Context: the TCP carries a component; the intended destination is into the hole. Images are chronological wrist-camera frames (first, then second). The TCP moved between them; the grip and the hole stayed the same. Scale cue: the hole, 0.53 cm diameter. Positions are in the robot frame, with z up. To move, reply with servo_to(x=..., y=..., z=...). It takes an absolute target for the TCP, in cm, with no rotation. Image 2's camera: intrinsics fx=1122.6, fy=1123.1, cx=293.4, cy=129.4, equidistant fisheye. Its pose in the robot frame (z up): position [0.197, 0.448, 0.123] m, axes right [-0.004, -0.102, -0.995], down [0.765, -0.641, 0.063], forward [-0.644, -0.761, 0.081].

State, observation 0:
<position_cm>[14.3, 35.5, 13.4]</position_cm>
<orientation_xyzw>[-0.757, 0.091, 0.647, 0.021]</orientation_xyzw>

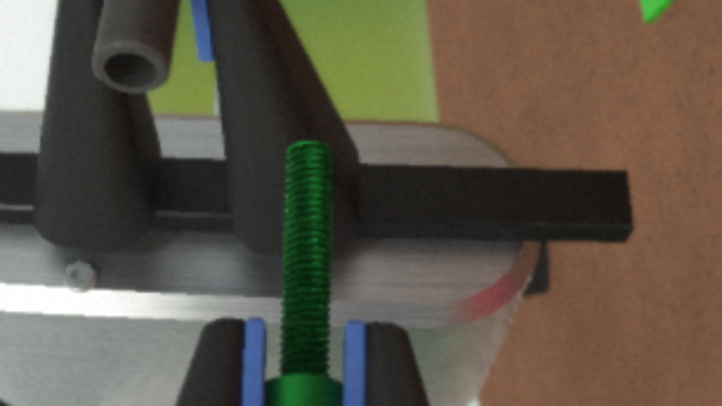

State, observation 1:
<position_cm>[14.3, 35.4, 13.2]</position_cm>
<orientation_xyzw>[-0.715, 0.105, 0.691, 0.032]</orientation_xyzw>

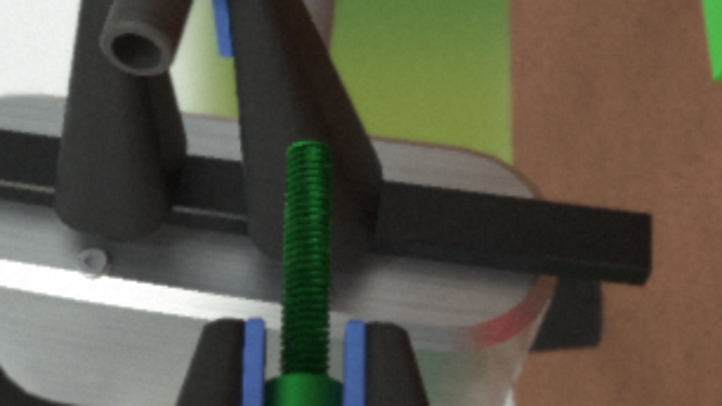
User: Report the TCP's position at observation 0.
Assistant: [14.3, 35.5, 13.4]
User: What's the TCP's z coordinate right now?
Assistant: 13.2 cm
